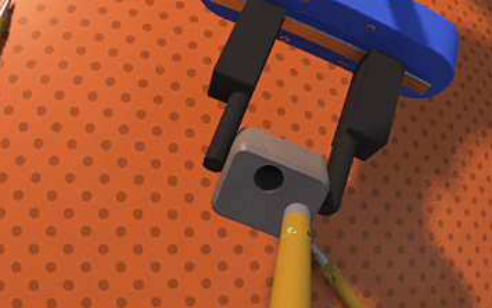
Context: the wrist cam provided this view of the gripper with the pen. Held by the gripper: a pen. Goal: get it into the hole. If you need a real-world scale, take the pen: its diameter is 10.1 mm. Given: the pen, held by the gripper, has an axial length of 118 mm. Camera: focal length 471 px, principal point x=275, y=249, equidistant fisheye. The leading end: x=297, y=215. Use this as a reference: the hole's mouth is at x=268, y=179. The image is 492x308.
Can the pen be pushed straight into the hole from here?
Not yet. Swing the pen's tail end 2 degrees right and 9 degrees to the far side, pivoting on its leading end. Move the pen 11.8 mm left and 6.7 mm to the near side. Then slide it straight in.
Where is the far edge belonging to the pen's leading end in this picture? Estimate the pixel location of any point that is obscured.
x=296, y=225
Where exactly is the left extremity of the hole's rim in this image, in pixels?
x=253, y=178
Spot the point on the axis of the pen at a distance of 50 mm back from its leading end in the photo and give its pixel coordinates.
x=293, y=272
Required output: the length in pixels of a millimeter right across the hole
2.5
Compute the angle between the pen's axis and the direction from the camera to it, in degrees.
19 degrees
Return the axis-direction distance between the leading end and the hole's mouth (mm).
16.9 mm
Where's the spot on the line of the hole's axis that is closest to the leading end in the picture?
x=266, y=197
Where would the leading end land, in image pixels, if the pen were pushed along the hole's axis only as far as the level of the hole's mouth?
x=297, y=195
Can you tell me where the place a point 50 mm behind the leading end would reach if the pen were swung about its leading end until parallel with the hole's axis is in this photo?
x=297, y=297
